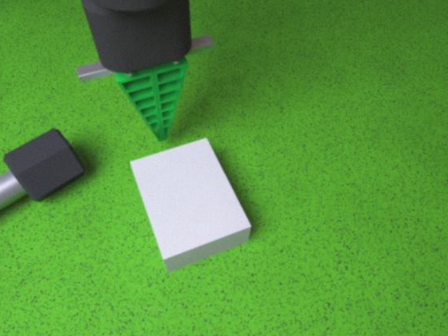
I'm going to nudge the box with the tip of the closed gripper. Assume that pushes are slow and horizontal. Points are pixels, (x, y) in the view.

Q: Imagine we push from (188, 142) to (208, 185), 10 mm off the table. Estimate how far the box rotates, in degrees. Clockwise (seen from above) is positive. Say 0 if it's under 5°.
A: 15
